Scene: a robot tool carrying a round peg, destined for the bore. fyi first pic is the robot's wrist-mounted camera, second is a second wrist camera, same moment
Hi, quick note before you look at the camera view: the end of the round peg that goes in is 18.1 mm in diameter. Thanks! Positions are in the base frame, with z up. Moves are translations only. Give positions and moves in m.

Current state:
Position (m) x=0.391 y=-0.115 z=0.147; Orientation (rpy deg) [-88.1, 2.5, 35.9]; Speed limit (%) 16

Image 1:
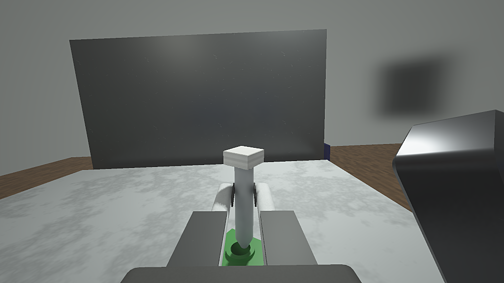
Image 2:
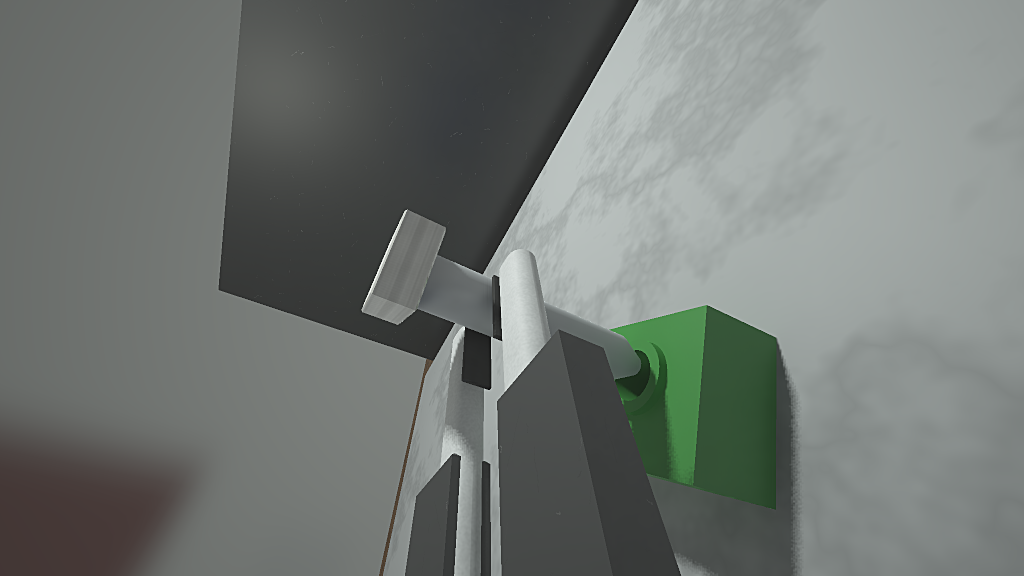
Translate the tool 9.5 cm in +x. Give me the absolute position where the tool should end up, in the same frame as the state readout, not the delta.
x=0.486 y=-0.115 z=0.147
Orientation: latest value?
[-88.1, 2.5, 35.9]
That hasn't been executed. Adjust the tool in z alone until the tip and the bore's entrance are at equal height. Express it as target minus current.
x=0.000 y=0.000 z=-0.002
